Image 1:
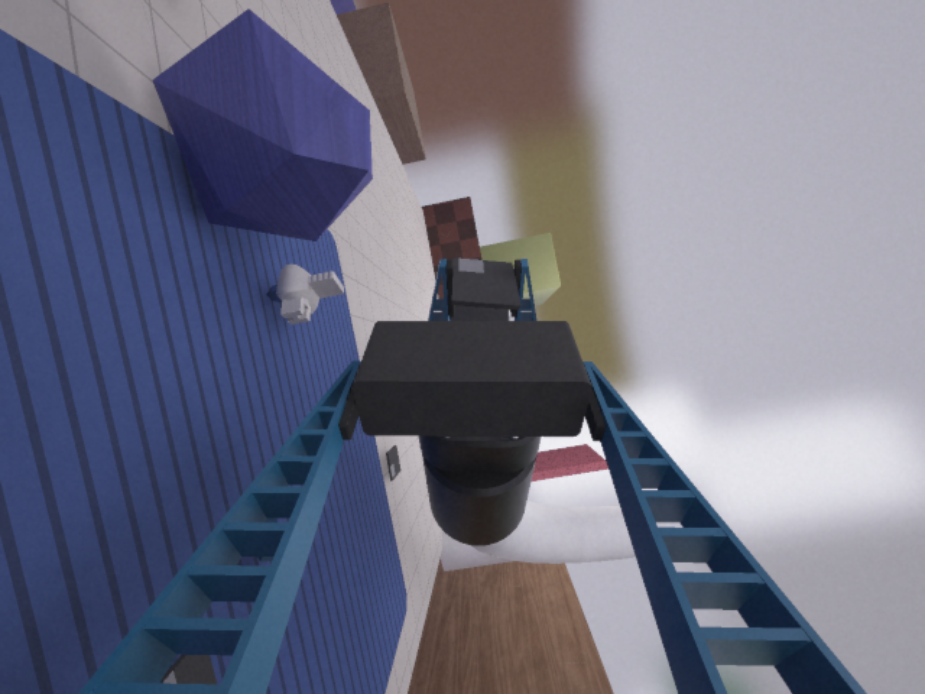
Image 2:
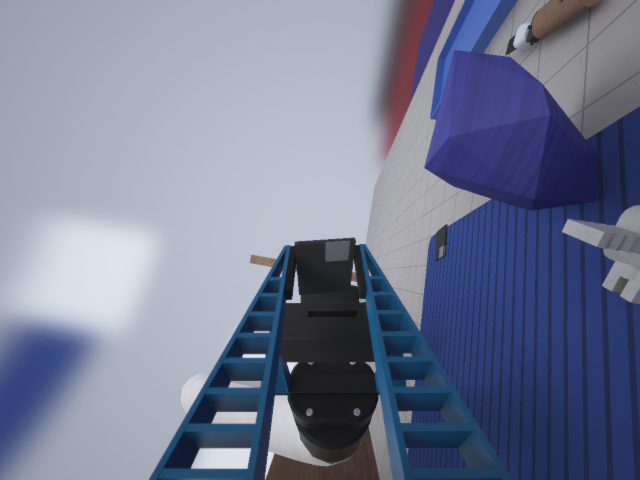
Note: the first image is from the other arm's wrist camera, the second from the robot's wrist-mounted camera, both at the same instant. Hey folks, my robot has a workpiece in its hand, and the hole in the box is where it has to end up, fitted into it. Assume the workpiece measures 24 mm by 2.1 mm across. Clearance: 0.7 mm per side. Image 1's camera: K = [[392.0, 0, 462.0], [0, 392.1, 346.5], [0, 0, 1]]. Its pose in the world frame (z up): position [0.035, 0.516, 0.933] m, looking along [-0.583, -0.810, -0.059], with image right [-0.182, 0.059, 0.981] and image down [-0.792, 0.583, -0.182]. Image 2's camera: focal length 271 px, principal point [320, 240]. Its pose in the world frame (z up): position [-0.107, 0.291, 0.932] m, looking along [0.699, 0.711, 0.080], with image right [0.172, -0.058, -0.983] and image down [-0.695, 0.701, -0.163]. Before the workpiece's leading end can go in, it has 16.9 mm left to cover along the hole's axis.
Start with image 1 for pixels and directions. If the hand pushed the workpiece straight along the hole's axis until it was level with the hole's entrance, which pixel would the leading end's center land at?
[487, 333]
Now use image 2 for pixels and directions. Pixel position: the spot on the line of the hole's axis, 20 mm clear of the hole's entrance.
[333, 291]
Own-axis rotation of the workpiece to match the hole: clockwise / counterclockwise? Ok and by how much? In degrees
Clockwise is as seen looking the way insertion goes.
6° clockwise
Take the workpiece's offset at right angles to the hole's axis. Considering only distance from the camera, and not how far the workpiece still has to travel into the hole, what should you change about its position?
Move it closer to the camera
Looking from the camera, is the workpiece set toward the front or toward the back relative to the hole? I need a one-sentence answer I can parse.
It is set toward the back.
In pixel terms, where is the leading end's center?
[324, 291]
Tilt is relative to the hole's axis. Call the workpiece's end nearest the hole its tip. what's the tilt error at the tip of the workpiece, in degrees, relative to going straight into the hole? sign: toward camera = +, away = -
+3°
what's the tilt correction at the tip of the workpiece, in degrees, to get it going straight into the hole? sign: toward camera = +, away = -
-3°
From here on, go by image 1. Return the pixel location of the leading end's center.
[486, 305]
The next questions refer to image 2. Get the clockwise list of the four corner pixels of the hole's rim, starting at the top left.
[307, 311], [357, 310], [358, 316], [307, 317]
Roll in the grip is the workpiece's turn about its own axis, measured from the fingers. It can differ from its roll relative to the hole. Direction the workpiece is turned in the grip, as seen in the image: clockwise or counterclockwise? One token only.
counterclockwise
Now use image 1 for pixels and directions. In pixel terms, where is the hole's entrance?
[474, 338]
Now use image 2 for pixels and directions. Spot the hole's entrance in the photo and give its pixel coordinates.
[332, 313]
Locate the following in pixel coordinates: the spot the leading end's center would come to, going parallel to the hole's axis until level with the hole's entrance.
[324, 310]
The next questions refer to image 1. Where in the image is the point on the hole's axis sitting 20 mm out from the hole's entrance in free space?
[474, 305]
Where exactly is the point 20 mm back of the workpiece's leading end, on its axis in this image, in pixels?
[483, 276]
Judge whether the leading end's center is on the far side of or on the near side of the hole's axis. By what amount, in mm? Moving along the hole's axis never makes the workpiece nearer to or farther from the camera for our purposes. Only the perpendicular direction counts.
1.8 mm to the near side
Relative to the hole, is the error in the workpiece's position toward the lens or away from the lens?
Toward the lens
